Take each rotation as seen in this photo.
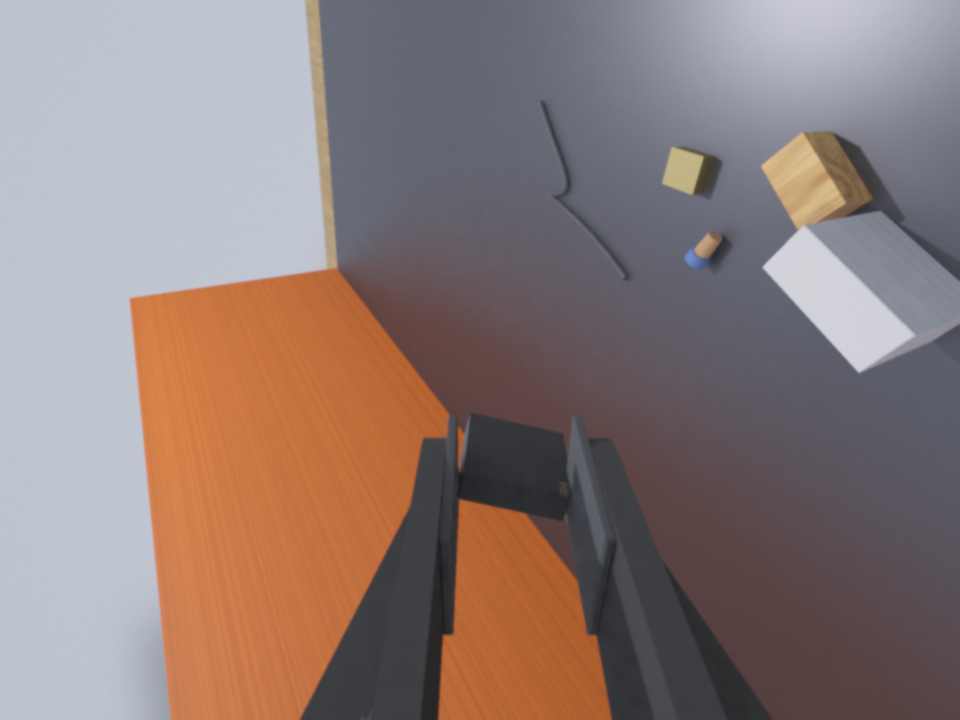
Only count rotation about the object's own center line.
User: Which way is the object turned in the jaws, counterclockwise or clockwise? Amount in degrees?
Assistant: clockwise, 13°

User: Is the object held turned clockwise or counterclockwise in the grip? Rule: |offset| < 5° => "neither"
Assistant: clockwise

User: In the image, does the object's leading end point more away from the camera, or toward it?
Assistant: away
